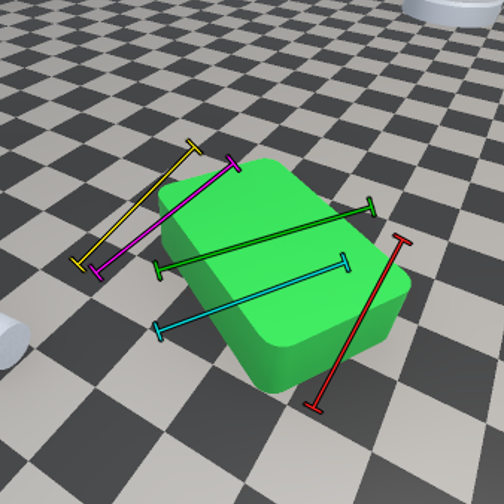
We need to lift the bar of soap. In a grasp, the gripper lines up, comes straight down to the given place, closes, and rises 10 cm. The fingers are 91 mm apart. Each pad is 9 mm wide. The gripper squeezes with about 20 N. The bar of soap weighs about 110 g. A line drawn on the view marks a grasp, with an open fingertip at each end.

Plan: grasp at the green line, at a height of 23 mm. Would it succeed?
Yes
